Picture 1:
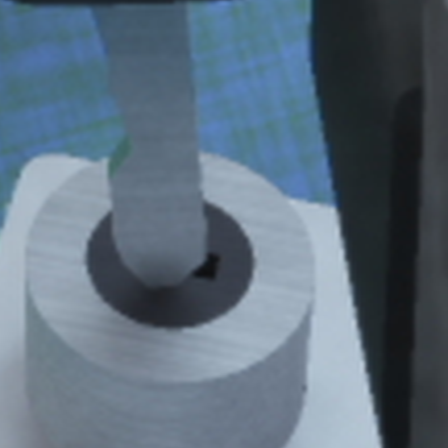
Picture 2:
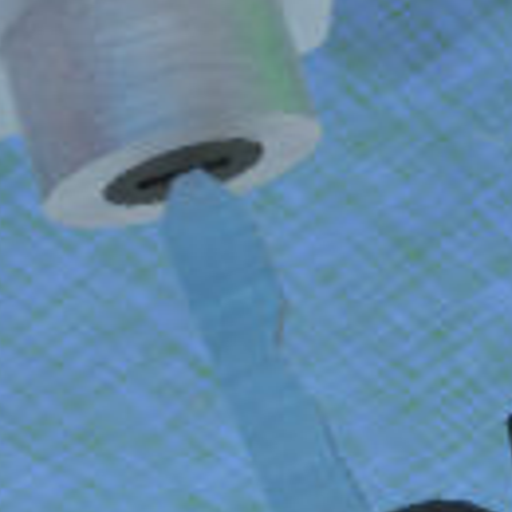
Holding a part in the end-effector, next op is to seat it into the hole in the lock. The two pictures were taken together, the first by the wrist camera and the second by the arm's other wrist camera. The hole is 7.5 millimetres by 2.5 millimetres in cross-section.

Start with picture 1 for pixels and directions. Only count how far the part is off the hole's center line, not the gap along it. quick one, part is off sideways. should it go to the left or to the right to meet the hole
to the right

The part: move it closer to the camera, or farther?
Farther

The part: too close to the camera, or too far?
Too close

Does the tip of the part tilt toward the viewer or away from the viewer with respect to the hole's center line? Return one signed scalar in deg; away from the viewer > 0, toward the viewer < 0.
0

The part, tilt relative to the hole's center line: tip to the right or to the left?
Right

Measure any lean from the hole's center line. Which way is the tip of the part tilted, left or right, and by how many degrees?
Right, 5 degrees

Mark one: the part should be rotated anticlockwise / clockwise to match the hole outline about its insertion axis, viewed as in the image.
clockwise

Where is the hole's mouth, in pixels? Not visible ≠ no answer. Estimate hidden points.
(170, 259)

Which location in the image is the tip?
(161, 275)

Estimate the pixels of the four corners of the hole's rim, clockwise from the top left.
(126, 237), (220, 255), (214, 281), (119, 262)

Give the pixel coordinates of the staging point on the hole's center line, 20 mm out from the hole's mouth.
(177, 74)

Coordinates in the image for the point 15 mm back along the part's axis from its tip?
(148, 138)

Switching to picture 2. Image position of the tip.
(189, 176)

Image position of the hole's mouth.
(184, 172)

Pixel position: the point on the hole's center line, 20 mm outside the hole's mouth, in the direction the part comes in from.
(257, 414)

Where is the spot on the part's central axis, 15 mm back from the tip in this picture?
(261, 353)

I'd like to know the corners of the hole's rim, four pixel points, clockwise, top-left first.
(137, 181), (229, 154), (230, 164), (138, 190)

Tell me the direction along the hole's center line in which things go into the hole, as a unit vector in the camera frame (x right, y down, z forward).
[-0.29, -0.92, 0.28]

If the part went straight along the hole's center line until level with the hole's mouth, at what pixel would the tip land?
(185, 161)

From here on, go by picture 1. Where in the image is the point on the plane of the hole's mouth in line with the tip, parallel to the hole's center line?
(161, 286)

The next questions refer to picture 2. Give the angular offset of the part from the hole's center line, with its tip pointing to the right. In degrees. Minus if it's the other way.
-5

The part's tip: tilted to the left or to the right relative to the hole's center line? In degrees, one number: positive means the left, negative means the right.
5
